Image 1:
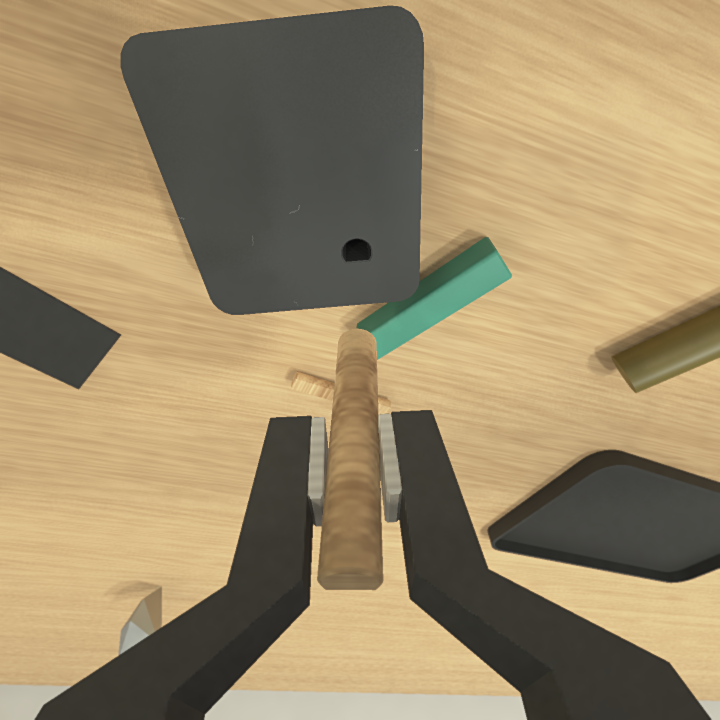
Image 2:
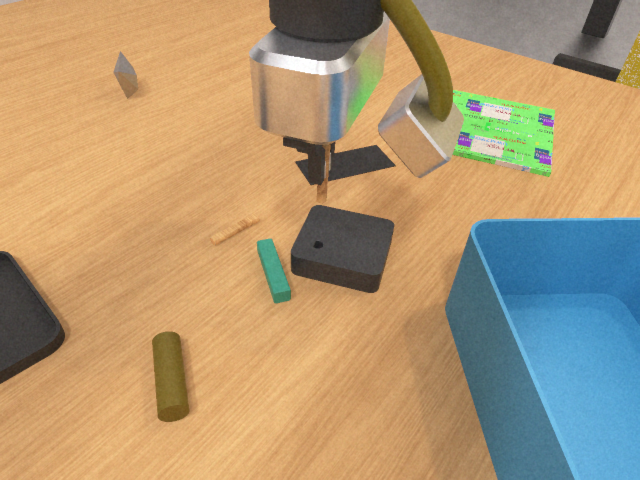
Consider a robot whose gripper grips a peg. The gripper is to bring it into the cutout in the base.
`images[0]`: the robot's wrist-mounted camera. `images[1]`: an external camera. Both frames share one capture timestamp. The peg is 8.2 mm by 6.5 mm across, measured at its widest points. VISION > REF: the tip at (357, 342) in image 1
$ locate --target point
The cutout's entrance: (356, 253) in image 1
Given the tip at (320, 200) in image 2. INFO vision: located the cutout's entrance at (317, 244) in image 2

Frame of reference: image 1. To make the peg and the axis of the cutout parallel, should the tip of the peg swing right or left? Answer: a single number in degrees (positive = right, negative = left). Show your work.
Tip at (357, 342)
30 mm back along its center line: (353, 461)
If it were straight, that would be at (361, 461)
The difference has a component of 8.0 px left
At about 6.36 px/mm, that's 8.0 / 6.36 = 1.3 mm
Its tail end leans asin(1.3 / 30) = 2° that way, so its tip points right
Answer: -2
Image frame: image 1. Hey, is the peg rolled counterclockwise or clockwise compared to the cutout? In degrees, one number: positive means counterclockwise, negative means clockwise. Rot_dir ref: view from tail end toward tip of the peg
-4
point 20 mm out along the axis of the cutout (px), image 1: (358, 287)
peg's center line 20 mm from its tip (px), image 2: (322, 177)
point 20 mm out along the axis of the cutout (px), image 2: (318, 225)
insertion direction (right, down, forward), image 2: [-0.04, 0.73, 0.68]
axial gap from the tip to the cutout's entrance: 44.0 mm
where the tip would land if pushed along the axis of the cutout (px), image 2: (318, 243)
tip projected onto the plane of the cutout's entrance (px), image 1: (353, 251)
